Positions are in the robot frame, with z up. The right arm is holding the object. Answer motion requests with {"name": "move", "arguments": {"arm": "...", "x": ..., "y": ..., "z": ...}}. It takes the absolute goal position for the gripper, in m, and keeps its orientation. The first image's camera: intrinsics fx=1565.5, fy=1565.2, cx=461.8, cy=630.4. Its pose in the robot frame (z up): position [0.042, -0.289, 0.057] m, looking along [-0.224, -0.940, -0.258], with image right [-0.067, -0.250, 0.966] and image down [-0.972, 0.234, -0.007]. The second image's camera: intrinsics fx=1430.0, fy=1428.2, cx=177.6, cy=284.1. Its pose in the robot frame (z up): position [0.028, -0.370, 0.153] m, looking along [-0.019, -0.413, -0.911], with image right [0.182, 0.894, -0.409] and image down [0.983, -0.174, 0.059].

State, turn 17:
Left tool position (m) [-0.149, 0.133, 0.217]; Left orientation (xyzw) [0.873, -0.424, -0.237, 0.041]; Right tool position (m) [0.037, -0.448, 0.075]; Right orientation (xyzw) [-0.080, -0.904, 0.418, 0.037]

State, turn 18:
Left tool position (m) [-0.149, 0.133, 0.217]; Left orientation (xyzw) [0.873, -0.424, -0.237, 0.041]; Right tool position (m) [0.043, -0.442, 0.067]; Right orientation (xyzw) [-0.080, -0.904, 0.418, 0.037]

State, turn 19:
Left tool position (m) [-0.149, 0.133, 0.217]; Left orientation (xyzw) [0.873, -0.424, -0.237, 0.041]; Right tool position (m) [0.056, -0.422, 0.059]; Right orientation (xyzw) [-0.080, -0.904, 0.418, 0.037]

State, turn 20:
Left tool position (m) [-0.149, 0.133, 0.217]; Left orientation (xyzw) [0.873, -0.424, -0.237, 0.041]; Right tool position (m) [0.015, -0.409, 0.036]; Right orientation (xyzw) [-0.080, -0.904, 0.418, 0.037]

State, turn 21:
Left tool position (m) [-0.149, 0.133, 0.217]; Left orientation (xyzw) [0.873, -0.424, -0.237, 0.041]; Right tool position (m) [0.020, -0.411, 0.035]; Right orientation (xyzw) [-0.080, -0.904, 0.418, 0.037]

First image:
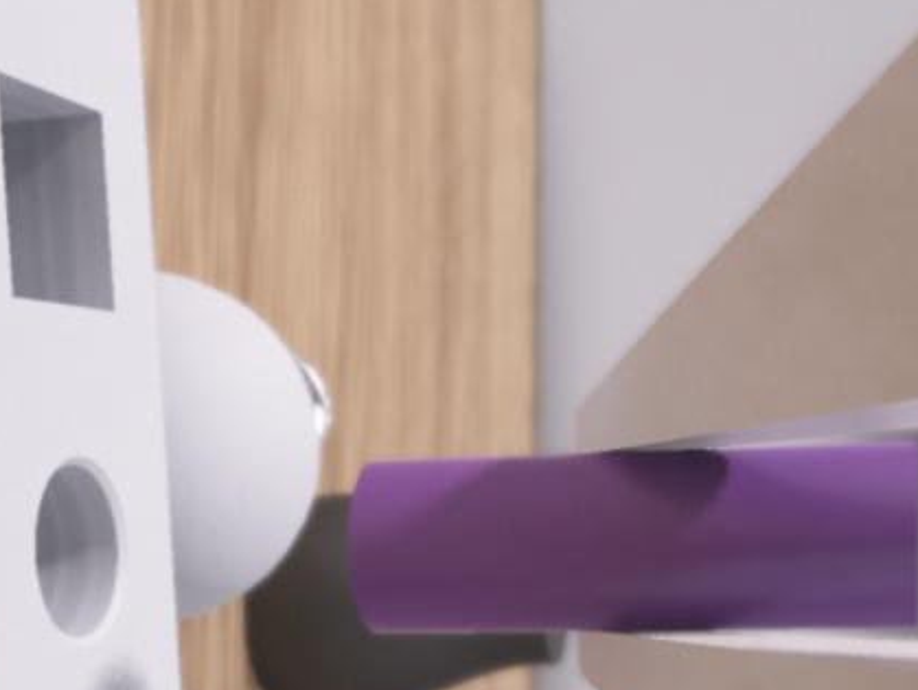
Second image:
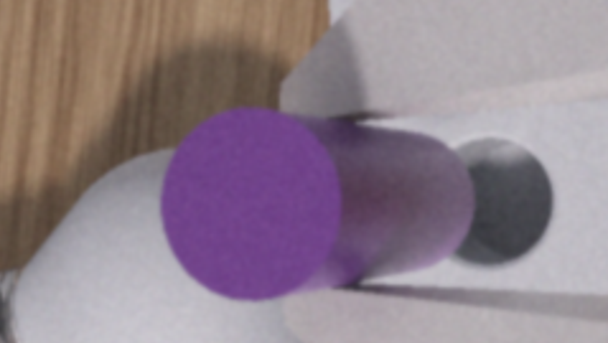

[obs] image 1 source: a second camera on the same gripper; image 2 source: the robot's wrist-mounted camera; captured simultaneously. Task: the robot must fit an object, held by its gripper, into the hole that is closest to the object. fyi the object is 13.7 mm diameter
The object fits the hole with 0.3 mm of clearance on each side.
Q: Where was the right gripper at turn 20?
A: [0.015, -0.409, 0.036]
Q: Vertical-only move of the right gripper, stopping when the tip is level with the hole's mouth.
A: {"name": "move", "arguments": {"arm": "right", "x": 0.020, "y": -0.411, "z": 0.011}}
